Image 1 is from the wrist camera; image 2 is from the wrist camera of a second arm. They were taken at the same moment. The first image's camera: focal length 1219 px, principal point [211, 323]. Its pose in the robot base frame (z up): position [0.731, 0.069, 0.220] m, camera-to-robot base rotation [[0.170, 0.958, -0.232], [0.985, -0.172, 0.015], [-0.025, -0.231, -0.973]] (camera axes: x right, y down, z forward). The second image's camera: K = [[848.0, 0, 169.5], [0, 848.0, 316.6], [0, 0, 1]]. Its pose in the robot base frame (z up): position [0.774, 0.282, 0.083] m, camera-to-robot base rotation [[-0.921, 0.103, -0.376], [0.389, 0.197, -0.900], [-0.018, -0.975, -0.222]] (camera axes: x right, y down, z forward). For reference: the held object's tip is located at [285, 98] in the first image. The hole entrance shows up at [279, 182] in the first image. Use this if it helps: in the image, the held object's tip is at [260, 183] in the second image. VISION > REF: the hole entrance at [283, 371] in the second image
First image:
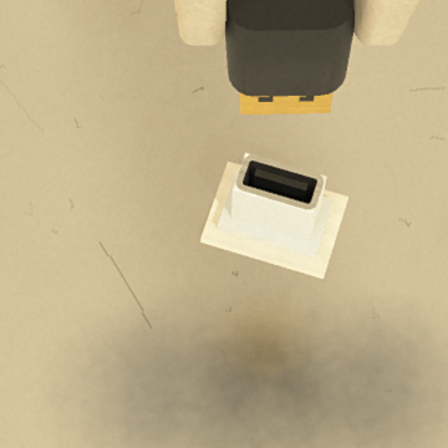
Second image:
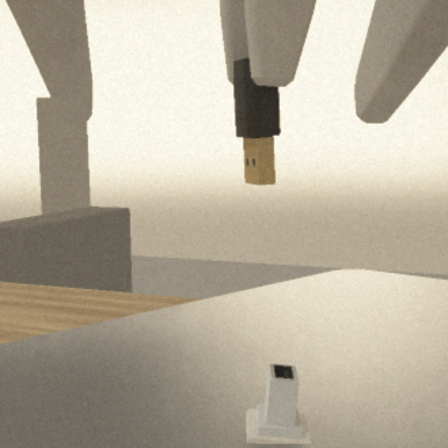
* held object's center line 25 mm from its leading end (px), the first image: [289, 18]
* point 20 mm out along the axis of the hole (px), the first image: [286, 129]
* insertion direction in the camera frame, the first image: [0.00, 0.31, 0.95]
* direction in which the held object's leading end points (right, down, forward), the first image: [0.04, 0.18, 0.98]
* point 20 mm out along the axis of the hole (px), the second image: [291, 300]
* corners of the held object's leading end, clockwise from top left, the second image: [244, 183], [260, 182], [276, 184], [259, 185]
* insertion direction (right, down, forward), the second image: [-0.07, 0.97, 0.23]
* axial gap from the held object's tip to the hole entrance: 50 mm
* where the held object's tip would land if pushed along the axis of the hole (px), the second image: [242, 369]
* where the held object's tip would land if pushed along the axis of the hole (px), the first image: [267, 241]
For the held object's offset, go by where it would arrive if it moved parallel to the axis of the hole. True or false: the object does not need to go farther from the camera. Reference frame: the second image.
False
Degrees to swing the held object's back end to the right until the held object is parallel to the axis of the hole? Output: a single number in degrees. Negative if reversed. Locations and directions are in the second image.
+8
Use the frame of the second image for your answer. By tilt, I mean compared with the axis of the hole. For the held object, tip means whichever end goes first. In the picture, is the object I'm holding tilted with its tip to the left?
No
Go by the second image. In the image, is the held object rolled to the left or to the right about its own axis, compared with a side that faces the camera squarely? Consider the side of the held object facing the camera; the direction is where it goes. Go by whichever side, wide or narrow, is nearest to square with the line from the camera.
right
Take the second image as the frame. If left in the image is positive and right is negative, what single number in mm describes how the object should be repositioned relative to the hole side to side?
-11 mm
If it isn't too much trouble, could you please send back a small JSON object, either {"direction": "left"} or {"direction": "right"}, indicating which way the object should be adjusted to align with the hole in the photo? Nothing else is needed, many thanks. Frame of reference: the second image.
{"direction": "right"}
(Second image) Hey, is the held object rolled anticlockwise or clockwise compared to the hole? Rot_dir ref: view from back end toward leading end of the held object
anticlockwise
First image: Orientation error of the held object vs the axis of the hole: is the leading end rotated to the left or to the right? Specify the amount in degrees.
right, 1°
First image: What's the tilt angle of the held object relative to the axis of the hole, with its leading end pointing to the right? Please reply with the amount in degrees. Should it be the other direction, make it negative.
+1
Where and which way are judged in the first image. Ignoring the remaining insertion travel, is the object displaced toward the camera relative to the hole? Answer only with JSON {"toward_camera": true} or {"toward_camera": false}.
{"toward_camera": true}
